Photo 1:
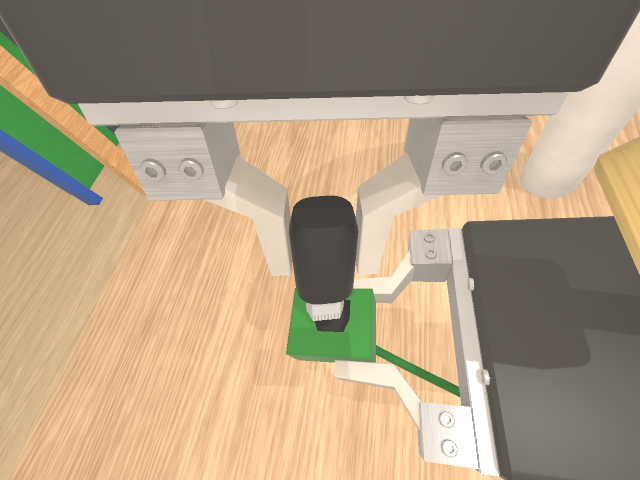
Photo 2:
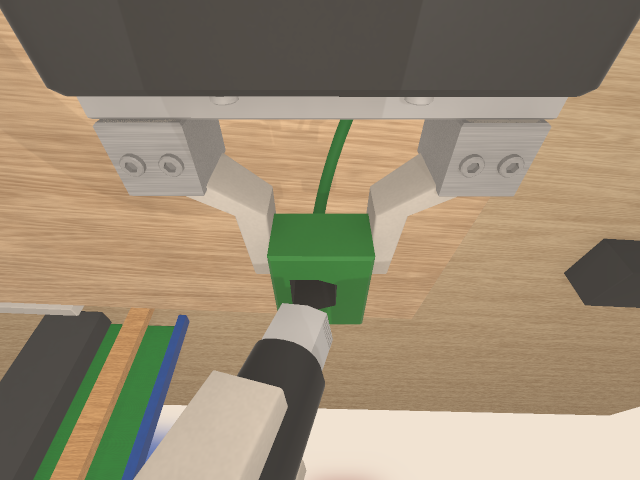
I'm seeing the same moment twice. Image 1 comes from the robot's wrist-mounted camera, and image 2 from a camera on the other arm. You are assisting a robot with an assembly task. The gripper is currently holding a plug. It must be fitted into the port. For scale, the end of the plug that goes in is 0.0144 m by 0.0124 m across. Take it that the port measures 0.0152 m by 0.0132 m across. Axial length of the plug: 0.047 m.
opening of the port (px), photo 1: (331, 315)
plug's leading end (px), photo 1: (324, 306)
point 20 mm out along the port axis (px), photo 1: (319, 299)
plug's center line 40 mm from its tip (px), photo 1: (323, 229)
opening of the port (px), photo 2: (313, 295)
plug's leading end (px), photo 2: (308, 323)
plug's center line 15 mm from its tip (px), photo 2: (287, 371)
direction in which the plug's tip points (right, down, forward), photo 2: [0.31, -0.54, 0.78]
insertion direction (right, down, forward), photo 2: [0.00, -0.71, 0.70]
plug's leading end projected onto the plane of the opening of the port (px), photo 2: (309, 297)
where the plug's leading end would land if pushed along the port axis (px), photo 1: (329, 312)
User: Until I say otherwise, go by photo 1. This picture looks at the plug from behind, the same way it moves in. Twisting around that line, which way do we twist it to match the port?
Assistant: Clockwise.
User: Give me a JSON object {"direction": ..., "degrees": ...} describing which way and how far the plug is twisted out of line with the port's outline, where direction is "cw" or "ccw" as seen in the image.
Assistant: {"direction": "ccw", "degrees": 13}
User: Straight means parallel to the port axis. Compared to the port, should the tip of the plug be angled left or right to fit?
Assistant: Right.
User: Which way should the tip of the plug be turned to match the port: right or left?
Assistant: Right
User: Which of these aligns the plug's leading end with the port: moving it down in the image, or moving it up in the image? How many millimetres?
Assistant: down, 1.3 mm
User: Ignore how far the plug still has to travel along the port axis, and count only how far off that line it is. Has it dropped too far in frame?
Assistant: No
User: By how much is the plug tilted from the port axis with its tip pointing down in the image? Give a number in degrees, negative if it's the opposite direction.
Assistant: +16
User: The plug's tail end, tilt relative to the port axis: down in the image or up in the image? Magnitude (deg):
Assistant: up, 16°
